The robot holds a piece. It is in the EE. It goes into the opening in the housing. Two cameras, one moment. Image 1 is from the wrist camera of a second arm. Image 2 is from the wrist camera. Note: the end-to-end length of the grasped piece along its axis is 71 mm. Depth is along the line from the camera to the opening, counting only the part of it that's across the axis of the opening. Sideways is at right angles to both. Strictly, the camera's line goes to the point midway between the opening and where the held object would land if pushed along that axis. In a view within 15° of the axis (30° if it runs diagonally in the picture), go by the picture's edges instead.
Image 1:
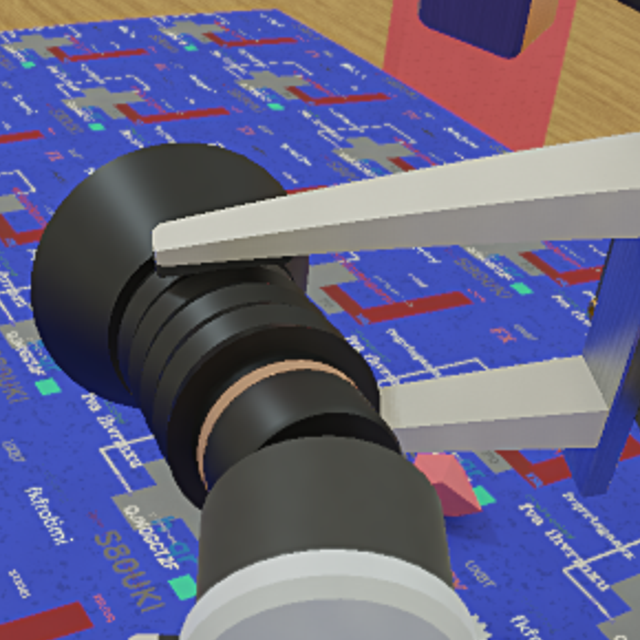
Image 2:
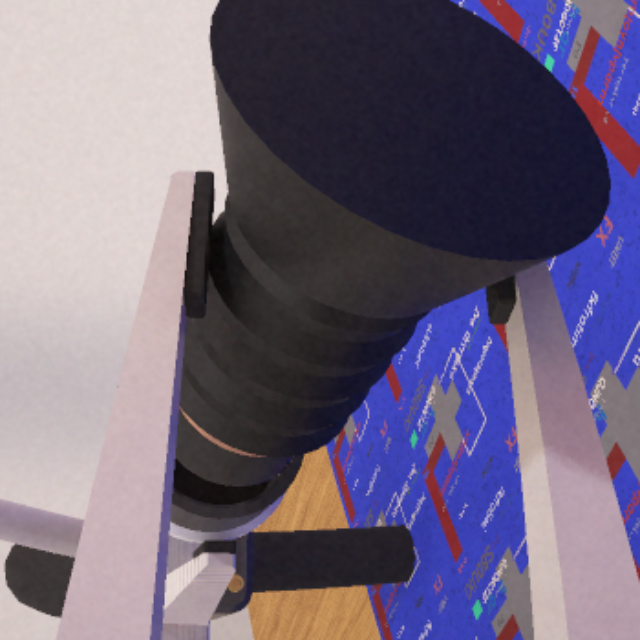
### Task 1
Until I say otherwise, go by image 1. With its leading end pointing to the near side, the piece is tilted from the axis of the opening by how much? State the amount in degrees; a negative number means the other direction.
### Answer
9
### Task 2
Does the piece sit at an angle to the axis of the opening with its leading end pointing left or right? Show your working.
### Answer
Leading end at (319, 493)
50 mm back along its center line: (207, 329)
If it were straight, that would be at (309, 275)
The difference has a component of 104.9 px left
At about 6.39 px/mm, that's 104.9 / 6.39 = 16.4 mm
Its tail end leans asin(16.4 / 50) = 19° that way, so its leading end points right
=> right
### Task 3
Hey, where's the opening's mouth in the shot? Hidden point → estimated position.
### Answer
(322, 529)
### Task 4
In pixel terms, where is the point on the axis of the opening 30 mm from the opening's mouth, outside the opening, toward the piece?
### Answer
(314, 376)
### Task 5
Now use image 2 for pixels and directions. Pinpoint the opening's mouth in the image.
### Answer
(220, 434)
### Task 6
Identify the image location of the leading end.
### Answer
(225, 425)
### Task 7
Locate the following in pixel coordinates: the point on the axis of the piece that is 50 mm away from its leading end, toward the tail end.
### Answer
(348, 218)
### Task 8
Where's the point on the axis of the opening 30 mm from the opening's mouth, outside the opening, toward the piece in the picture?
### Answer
(248, 385)
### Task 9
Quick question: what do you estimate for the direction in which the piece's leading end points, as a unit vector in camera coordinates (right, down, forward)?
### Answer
[-0.34, 0.75, 0.57]
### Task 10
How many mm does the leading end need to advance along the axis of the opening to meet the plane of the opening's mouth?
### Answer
6.3 mm
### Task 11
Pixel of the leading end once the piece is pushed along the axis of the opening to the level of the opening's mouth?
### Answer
(220, 433)
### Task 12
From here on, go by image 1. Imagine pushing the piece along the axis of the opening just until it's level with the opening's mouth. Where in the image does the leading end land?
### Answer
(321, 529)
